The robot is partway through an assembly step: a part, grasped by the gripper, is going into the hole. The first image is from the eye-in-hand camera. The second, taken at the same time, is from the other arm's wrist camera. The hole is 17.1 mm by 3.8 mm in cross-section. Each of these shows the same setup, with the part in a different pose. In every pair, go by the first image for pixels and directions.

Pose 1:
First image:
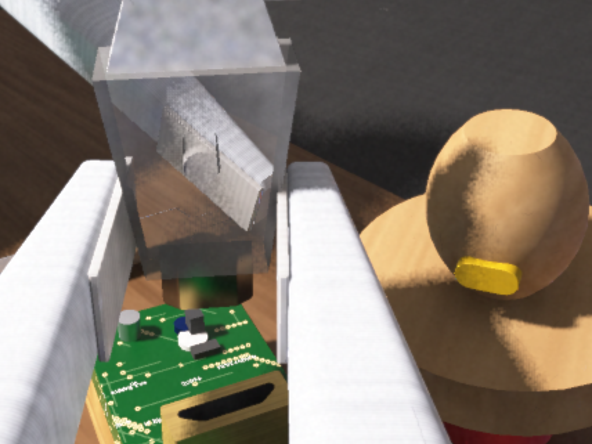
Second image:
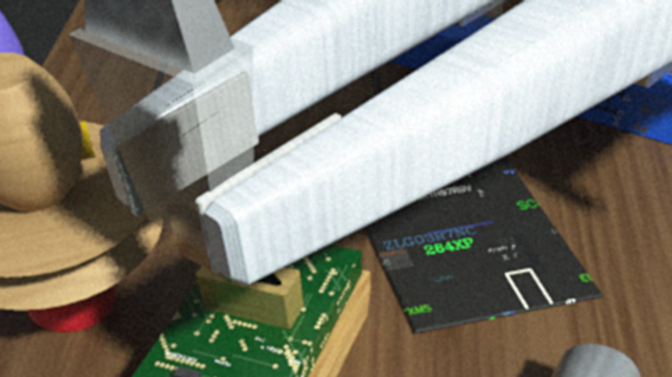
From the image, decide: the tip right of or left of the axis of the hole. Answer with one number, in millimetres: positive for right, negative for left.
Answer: -2.8
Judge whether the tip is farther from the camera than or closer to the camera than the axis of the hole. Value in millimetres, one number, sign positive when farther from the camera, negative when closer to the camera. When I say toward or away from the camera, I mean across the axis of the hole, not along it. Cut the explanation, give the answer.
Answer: 11.0
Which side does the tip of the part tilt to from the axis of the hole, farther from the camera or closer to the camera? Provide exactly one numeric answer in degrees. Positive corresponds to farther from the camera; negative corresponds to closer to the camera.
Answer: 0
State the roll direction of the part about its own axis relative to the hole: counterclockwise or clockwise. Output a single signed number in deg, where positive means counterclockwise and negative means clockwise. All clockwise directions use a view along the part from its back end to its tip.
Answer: -18
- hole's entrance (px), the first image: [229, 404]
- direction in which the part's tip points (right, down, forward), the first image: [0.02, 0.87, 0.49]

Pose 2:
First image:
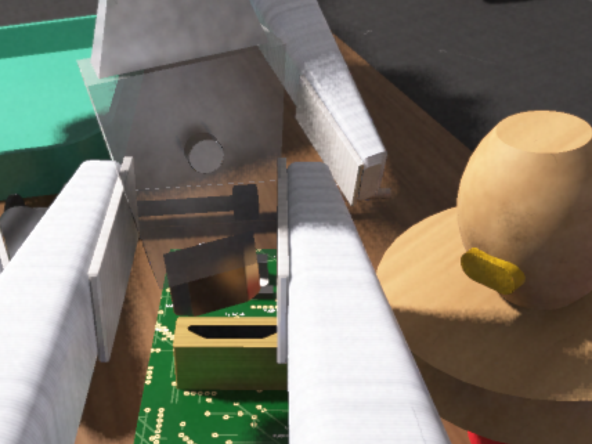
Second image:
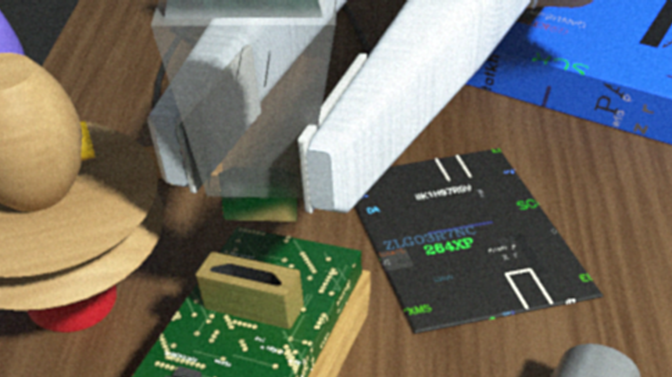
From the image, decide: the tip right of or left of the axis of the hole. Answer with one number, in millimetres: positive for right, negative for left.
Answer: -2.4
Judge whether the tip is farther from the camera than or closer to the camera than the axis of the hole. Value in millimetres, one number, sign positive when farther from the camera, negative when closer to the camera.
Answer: -6.0
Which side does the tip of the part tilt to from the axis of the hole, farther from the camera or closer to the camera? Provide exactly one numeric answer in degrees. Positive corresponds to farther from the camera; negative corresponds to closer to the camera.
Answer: -3
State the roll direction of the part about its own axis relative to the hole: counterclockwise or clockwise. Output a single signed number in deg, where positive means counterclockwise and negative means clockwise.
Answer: 19
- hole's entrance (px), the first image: [234, 331]
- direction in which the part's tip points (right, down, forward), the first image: [0.11, 0.90, 0.42]
